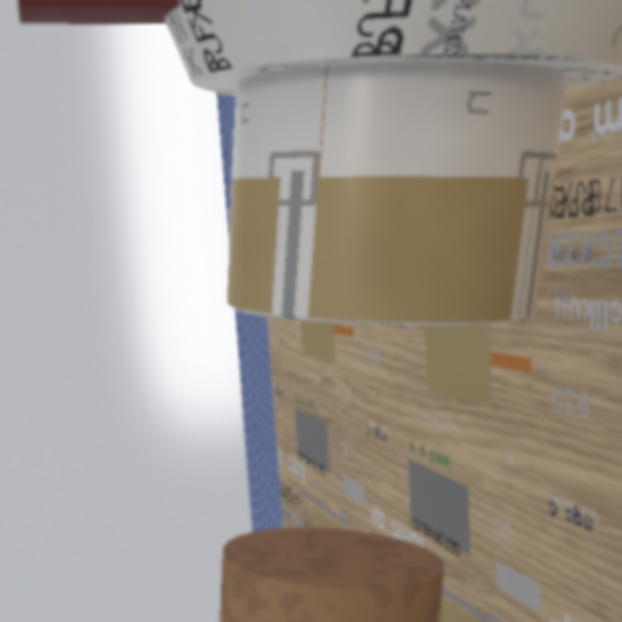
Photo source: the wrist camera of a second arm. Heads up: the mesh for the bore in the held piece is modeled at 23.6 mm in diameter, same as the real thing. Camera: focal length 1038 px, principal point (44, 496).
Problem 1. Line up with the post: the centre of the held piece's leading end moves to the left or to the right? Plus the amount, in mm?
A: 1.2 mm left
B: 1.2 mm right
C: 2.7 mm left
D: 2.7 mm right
C
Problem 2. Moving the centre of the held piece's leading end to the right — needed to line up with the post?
No
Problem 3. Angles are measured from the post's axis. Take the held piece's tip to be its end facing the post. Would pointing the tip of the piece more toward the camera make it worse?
No
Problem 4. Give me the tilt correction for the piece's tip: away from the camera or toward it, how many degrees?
Toward the camera, 2.3°
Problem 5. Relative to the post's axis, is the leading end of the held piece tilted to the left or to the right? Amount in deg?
1.0 degrees left
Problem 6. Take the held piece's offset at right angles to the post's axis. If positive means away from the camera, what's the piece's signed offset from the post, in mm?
+1.2 mm
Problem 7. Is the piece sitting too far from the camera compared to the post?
Yes
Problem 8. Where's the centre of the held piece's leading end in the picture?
(374, 308)
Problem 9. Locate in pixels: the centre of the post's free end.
(330, 555)
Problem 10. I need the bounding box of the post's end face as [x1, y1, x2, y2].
[222, 527, 444, 588]
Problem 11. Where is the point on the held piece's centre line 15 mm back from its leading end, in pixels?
(388, 153)
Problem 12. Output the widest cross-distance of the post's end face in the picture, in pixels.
222
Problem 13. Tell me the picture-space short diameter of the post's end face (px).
59
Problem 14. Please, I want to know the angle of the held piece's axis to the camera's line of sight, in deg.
84.7
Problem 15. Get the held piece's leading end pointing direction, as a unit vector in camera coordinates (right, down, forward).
[-0.01, 0.96, 0.27]
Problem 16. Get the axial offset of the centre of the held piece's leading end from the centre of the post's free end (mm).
26.0
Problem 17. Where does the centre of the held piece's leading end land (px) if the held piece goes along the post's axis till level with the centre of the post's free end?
(356, 554)
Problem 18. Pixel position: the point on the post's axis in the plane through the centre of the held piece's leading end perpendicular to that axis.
(347, 309)
